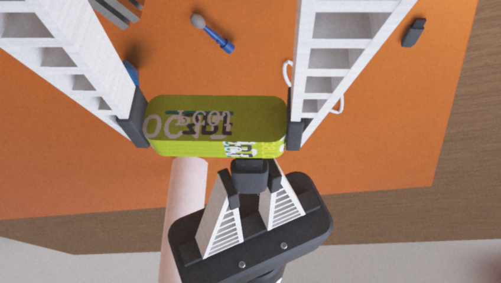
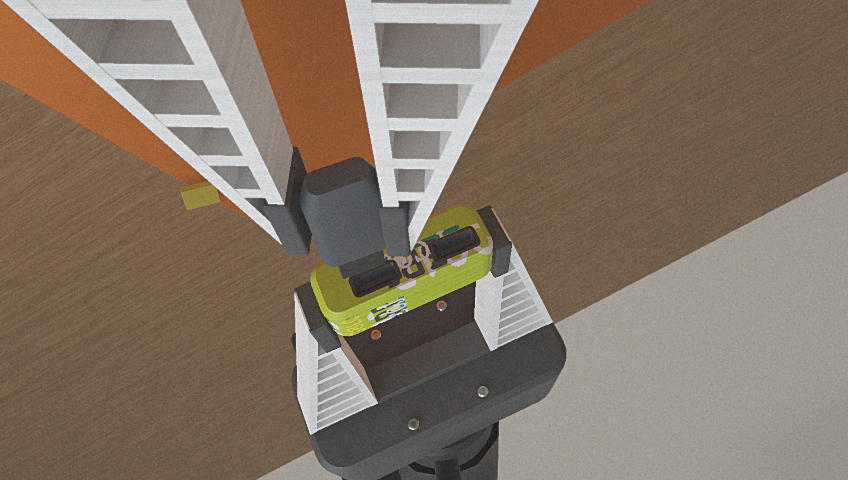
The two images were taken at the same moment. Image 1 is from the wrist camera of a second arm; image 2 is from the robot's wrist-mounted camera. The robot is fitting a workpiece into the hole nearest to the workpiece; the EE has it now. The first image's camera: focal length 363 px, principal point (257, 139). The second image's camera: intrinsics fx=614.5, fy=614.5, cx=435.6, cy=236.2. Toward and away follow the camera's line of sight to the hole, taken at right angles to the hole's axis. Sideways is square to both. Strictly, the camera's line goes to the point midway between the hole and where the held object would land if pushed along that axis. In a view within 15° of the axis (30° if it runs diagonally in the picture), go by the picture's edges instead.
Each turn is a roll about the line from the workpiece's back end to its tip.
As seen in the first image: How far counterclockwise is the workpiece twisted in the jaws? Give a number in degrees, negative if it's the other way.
-24

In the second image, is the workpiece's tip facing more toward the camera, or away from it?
Away

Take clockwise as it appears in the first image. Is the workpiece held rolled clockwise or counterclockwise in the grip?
Clockwise

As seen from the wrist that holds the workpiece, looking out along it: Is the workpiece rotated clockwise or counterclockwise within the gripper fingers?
Counterclockwise
